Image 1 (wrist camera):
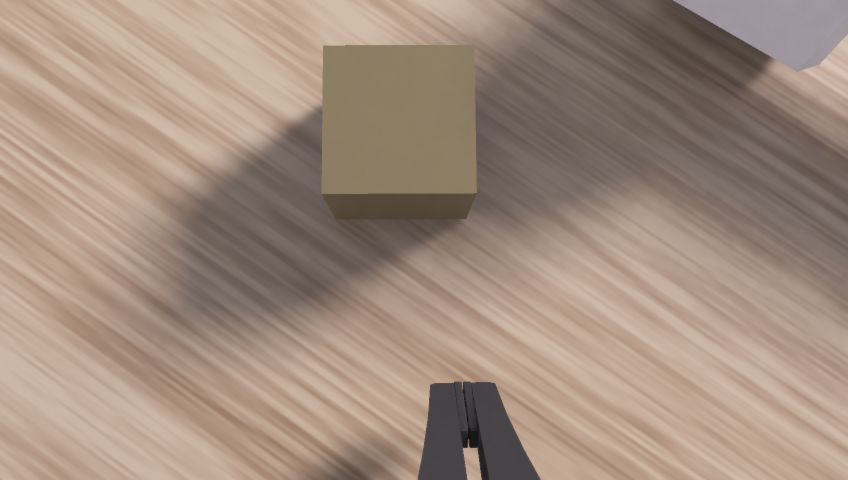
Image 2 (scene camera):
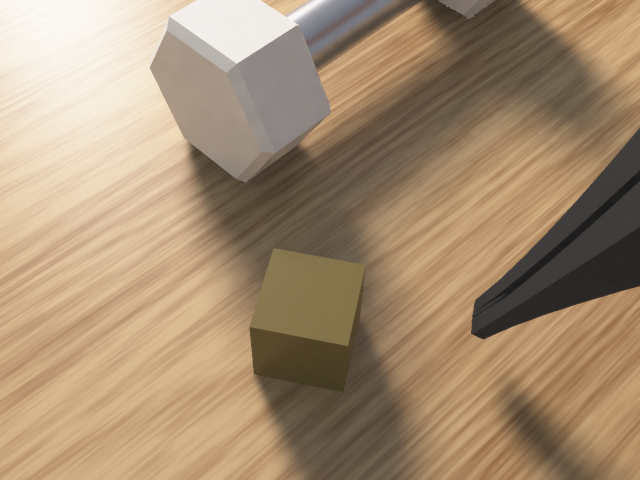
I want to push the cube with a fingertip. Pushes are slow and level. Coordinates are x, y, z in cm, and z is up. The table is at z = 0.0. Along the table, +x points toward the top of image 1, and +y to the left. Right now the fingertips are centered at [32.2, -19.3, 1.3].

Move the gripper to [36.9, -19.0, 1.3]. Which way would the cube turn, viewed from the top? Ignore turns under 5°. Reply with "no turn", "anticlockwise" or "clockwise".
anticlockwise
